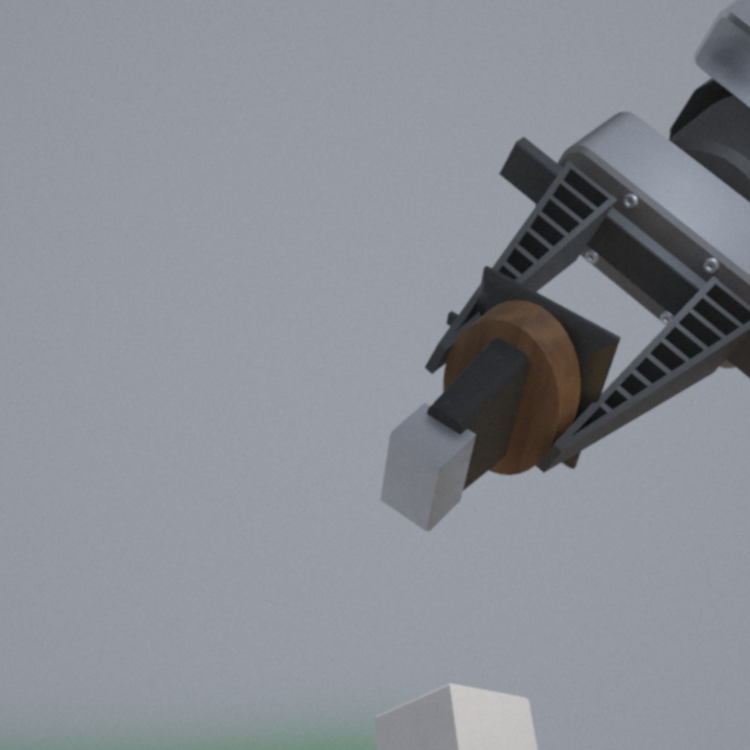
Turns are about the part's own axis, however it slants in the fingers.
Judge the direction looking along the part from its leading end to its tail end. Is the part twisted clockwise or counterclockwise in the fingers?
counterclockwise
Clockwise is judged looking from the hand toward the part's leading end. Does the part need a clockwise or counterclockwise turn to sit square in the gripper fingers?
counterclockwise
